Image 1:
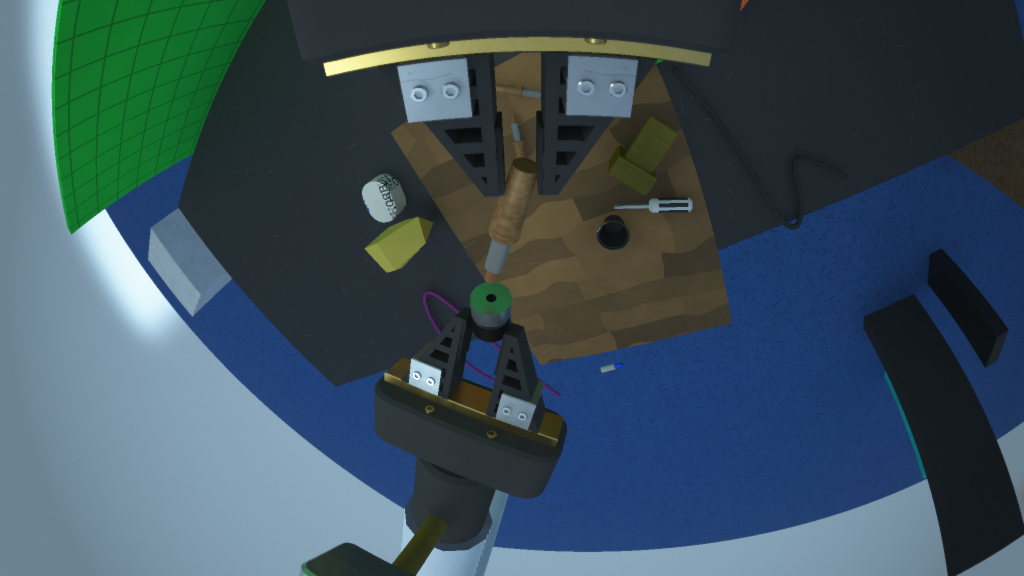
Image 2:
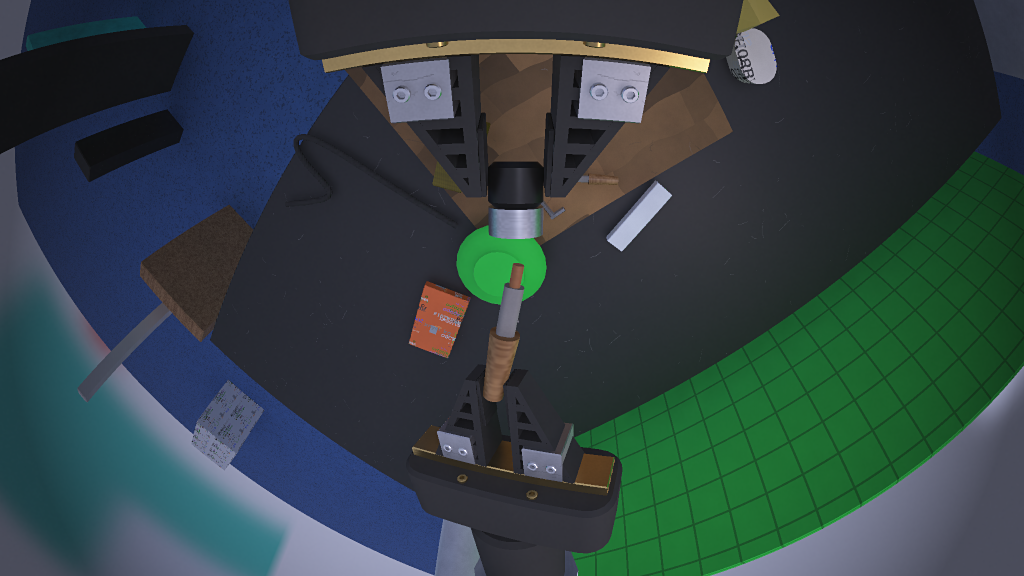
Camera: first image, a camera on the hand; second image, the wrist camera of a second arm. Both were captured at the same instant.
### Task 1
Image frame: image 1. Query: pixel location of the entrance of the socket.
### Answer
(491, 298)
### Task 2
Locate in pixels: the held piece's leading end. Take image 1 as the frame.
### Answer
(489, 280)
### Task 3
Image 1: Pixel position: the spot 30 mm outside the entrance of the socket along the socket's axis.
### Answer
(491, 248)
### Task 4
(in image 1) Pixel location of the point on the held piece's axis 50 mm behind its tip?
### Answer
(520, 183)
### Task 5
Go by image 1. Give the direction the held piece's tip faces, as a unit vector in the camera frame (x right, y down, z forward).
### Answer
[-0.24, 0.58, 0.78]
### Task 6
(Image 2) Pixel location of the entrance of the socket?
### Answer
(515, 233)
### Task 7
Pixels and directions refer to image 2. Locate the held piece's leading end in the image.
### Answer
(518, 264)
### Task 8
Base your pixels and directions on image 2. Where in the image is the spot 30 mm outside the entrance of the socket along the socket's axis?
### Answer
(515, 315)
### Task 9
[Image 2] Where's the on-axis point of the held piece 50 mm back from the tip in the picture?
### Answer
(495, 381)
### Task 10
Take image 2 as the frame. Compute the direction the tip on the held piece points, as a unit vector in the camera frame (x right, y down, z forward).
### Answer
[0.18, -0.91, -0.38]
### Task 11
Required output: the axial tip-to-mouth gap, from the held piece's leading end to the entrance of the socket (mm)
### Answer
11.1 mm
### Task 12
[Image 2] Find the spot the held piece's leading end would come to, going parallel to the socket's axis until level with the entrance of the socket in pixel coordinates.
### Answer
(518, 233)
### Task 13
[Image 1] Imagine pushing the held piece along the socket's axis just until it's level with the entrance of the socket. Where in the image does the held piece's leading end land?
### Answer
(489, 296)
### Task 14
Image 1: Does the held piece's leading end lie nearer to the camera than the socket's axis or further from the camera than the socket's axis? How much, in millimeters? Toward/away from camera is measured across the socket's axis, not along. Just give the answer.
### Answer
further, 0.8 mm
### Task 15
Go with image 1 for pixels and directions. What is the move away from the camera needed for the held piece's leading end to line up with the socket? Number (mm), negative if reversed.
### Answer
-0.8
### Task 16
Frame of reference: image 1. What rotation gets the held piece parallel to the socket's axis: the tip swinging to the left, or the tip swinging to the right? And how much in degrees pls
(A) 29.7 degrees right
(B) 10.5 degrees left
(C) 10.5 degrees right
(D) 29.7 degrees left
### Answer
C
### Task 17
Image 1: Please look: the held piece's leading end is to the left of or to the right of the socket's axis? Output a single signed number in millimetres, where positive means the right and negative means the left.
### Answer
-0.7
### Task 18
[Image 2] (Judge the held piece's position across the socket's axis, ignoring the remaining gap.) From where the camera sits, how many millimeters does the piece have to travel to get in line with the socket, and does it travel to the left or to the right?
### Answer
1.0 mm, to the left
